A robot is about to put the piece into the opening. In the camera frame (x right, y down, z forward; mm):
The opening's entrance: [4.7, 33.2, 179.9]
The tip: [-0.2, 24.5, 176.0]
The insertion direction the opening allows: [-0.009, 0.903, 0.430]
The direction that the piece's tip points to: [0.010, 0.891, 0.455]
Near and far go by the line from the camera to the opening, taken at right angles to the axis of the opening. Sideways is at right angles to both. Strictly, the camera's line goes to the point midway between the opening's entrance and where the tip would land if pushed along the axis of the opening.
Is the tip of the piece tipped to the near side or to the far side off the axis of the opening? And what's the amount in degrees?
far side, 1.6°
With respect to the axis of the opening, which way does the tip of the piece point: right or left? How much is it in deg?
right, 1.1°
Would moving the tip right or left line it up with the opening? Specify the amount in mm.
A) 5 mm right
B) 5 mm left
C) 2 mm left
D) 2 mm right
A
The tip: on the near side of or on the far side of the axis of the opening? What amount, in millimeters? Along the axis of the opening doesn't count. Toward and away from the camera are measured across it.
0 mm
